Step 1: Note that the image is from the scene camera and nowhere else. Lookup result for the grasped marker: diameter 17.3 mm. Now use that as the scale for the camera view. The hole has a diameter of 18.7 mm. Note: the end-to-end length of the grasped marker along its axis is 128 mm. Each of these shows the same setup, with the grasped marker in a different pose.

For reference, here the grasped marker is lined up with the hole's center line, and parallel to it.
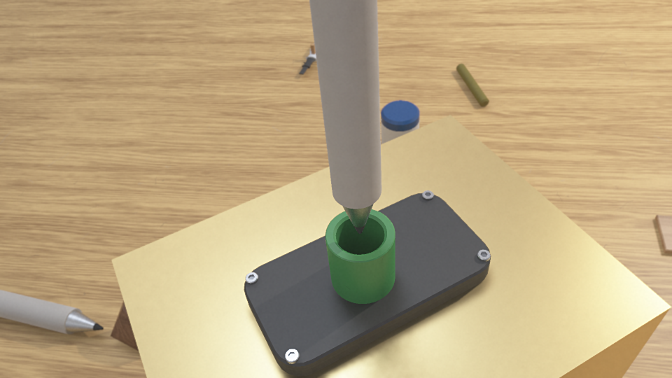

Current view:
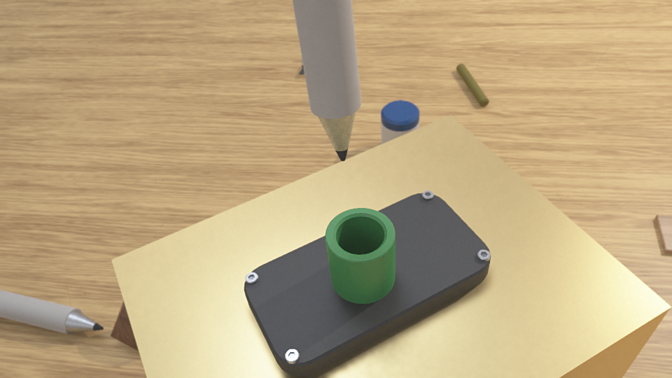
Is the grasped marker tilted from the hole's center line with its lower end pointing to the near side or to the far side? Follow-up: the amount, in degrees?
7° to the near side

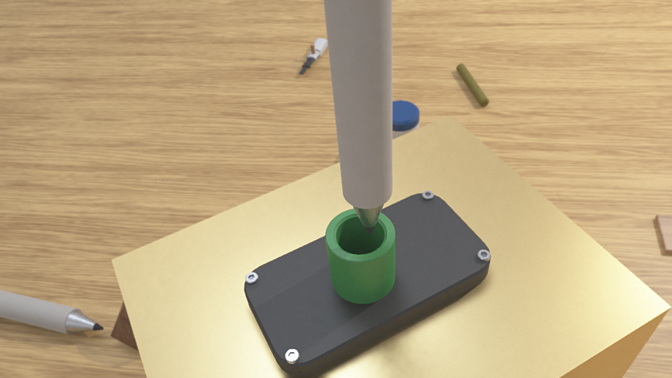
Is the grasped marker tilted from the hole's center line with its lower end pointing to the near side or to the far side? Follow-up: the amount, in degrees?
0°

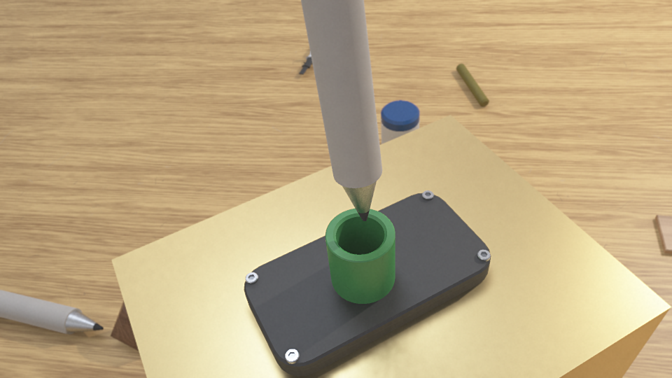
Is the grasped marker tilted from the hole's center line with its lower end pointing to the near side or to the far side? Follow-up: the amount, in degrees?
6° to the near side

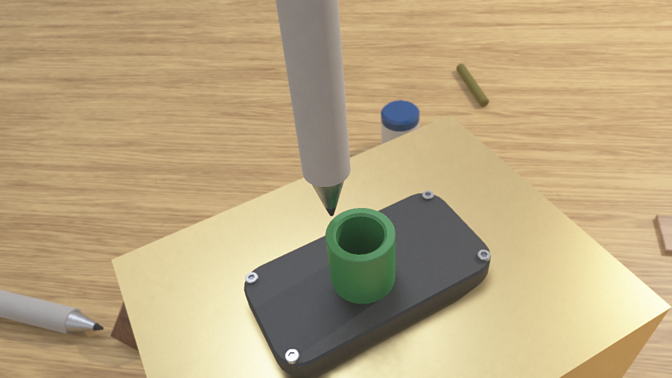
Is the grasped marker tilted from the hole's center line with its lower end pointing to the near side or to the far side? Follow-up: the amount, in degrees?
3° to the near side

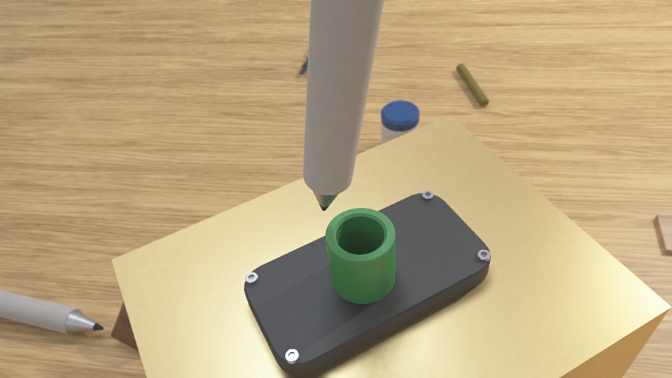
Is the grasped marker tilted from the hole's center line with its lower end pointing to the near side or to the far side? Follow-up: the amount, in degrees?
11° to the far side
